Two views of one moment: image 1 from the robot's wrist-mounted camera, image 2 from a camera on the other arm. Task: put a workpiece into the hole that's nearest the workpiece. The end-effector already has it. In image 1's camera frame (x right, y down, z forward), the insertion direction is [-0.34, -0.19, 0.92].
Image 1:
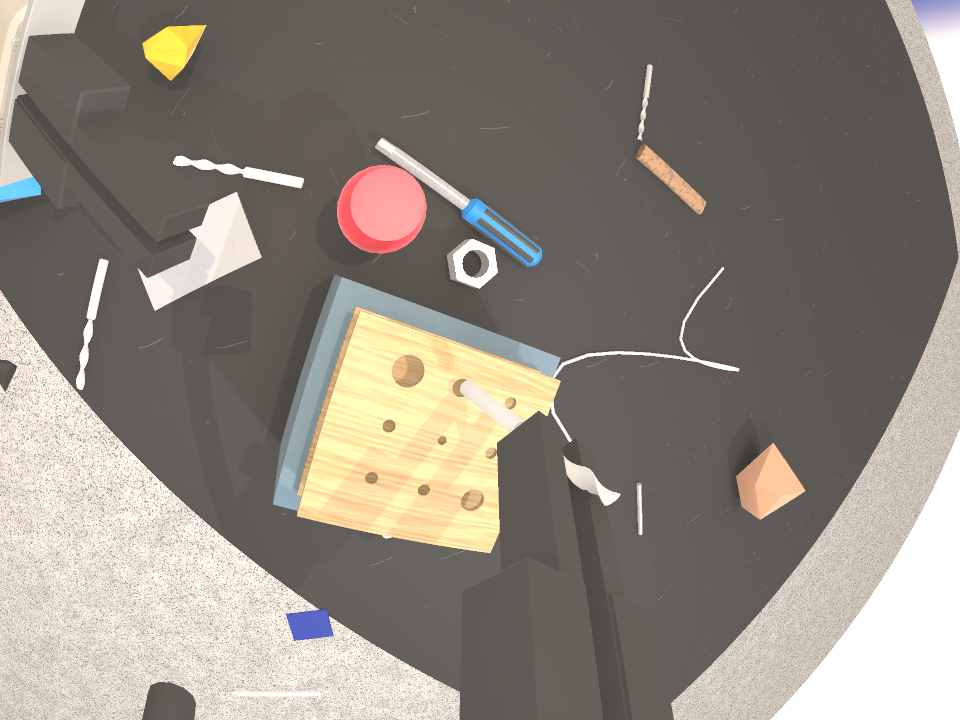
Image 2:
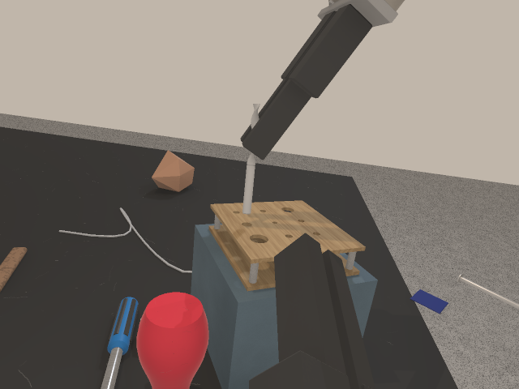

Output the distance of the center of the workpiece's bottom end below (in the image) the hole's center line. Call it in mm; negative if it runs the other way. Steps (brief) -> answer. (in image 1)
Leading end at (466,387), hole at (461,388)
Gap along the axis ≈ 9.7 mm
Pushed straight in, it lands at (458,381)
Its miss has a component of 7.0 px toward the top of the picture
Scale that way ≈ 2.42 px/mm
Offset = 7.0 / 2.42 = 2.9 mm
So: -2.9
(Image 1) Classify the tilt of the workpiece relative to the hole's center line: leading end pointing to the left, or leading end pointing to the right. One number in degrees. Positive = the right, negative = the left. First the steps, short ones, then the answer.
Leading end at (466,387)
50 mm back along its center line: (547,450)
If it were straight, that would be at (520,429)
The difference has a component of 31.0 px to the right
At about 3.09 px/mm, that's 31.0 / 3.09 = 10.0 mm
Its tail end leans asin(10.0 / 50) = 12° that way, so its leading end points to the left
So: -12
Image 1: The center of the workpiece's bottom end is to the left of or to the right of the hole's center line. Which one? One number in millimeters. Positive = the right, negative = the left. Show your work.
Leading end at (466,387), hole at (461,388)
Gap along the axis ≈ 9.7 mm
Pushed straight in, it lands at (458,381)
Its miss has a component of 2.9 px to the left
Scale that way ≈ 2.4 px/mm
Offset = 2.9 / 2.4 = 1.2 mm
So: -1.2
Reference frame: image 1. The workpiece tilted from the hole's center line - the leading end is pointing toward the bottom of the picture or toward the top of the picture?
Up
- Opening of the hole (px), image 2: (246,224)
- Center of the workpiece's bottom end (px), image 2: (246,213)
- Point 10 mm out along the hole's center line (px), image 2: (248,212)
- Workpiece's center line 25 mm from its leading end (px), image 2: (249,179)
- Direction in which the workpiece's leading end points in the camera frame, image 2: [-0.09, 0.99, 0.07]
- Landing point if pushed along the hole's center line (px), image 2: (245,225)
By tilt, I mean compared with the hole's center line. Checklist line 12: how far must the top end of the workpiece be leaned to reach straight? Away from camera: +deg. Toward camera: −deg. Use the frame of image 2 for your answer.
-15°
